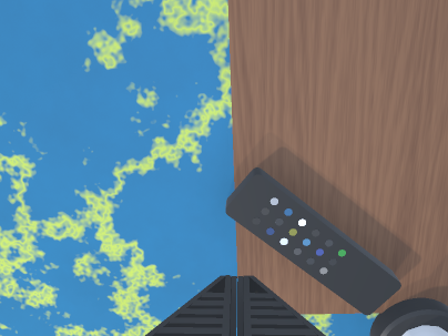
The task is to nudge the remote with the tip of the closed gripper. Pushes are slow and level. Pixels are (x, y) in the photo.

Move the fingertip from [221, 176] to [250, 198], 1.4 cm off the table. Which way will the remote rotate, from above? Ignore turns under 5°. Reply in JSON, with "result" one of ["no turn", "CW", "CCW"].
{"result": "no turn"}
